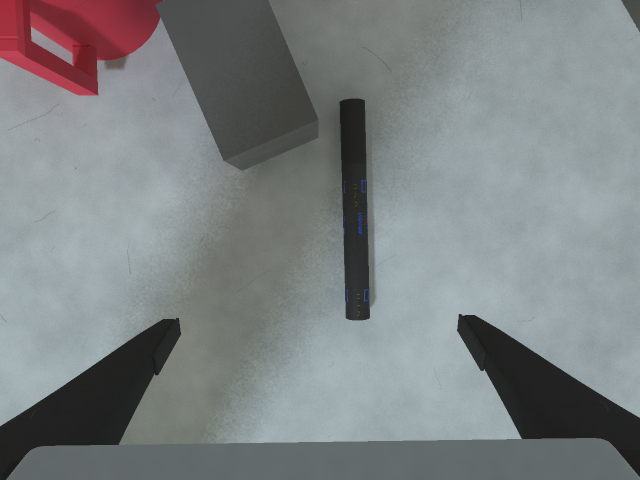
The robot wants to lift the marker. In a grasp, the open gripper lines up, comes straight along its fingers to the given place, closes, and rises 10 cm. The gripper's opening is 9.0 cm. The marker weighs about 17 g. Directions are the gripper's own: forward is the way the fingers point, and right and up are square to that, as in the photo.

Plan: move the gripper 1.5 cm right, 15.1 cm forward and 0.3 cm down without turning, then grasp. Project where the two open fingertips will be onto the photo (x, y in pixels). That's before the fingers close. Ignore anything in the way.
[271, 213] and [409, 211]

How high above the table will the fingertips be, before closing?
0.6 cm

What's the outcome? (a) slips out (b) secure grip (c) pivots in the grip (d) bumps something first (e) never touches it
b

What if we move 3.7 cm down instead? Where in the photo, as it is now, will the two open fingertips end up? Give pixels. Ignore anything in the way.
[192, 418] and [448, 414]

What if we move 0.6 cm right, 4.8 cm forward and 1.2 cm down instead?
[230, 293] and [436, 291]
